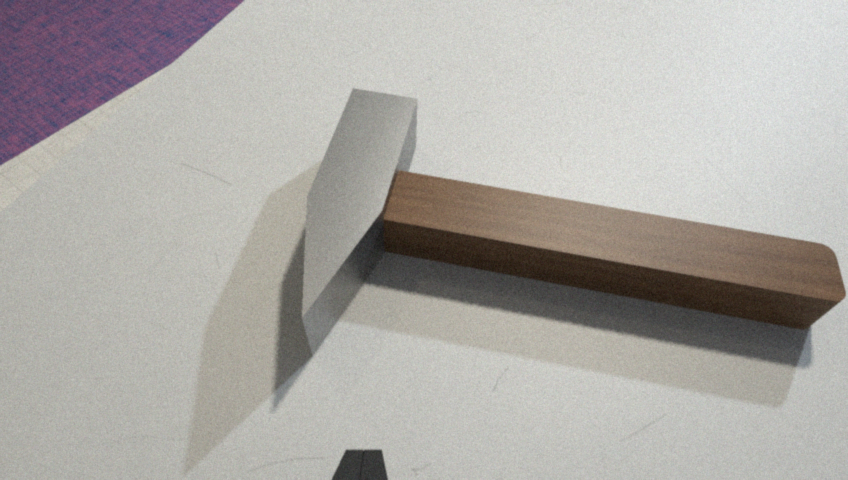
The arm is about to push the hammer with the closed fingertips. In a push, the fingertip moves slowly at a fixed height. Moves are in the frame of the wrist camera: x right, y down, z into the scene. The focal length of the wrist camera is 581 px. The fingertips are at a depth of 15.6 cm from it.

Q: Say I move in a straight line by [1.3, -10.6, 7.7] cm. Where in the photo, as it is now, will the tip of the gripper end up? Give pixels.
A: [417, 123]

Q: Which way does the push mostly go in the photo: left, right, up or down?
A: up

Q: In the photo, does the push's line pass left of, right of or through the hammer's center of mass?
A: Right of it

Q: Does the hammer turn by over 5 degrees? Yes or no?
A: Yes

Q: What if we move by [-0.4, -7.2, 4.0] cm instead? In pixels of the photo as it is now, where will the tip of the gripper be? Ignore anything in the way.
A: [363, 204]
